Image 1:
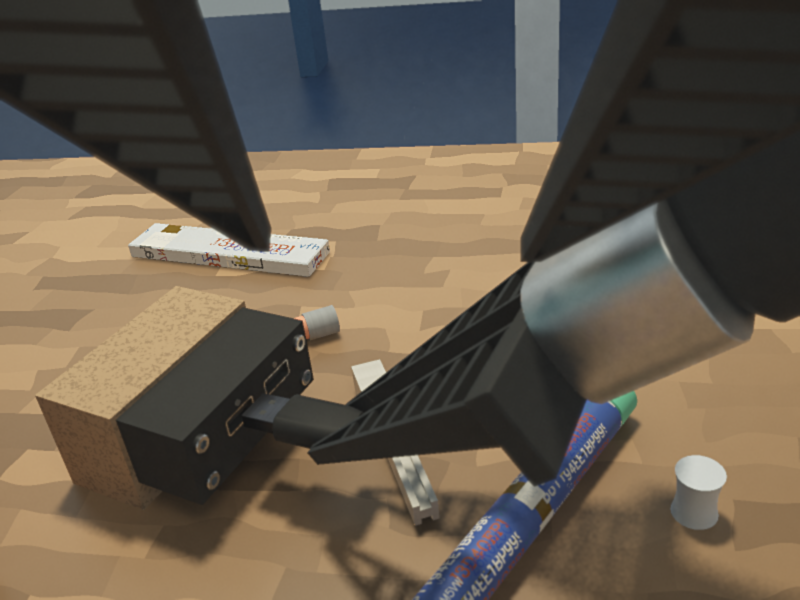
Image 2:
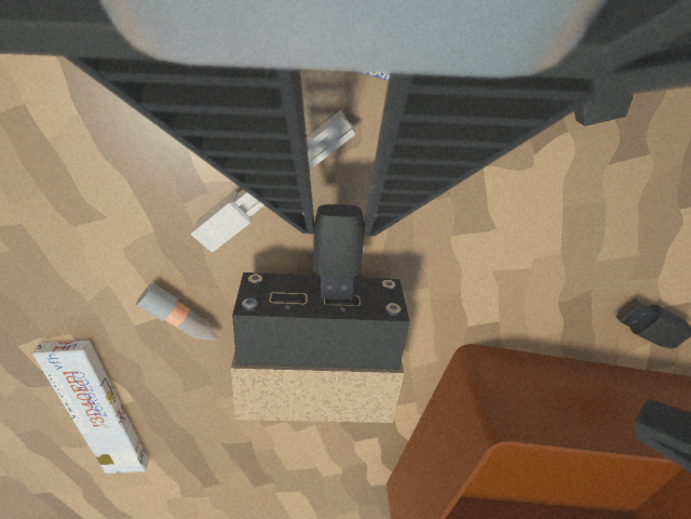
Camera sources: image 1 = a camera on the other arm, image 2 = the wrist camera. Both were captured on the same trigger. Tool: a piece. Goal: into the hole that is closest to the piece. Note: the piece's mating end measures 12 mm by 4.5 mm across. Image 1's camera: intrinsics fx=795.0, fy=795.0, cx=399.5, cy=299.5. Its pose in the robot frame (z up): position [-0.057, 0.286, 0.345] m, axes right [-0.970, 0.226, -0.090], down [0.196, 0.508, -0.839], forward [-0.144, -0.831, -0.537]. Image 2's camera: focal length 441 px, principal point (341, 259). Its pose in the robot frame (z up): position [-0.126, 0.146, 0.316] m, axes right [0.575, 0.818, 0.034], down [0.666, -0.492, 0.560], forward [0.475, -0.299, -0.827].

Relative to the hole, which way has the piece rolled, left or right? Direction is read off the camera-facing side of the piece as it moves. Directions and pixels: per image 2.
left
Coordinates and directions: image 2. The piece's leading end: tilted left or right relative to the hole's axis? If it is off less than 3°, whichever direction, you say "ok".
ok
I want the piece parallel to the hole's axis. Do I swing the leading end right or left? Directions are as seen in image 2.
left
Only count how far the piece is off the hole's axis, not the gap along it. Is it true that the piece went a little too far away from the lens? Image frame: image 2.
No
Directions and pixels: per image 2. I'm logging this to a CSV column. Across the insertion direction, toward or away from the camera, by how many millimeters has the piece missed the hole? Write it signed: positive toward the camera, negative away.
1.8
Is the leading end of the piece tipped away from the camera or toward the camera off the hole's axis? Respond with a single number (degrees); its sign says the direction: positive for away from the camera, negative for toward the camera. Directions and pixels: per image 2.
1
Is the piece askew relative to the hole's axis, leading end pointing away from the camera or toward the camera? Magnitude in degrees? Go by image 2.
away, 1°
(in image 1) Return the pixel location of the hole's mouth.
(240, 415)
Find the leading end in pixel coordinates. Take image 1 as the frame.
(253, 409)
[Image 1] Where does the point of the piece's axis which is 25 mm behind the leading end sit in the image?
(323, 425)
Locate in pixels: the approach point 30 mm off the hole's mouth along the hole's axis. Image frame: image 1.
(323, 439)
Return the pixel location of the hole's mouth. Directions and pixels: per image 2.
(342, 300)
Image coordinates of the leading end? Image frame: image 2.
(336, 295)
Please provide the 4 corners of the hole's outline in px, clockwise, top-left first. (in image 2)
(325, 295), (358, 296), (359, 305), (325, 304)
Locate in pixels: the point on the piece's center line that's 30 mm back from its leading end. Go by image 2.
(339, 225)
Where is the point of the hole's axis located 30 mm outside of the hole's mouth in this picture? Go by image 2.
(349, 231)
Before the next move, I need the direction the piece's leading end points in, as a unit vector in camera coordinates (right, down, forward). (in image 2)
[-0.04, 0.82, 0.57]
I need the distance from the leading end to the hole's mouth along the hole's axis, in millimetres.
3.4 mm
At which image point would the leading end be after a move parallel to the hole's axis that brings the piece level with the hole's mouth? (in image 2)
(335, 302)
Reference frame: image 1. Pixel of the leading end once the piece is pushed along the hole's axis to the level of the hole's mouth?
(244, 407)
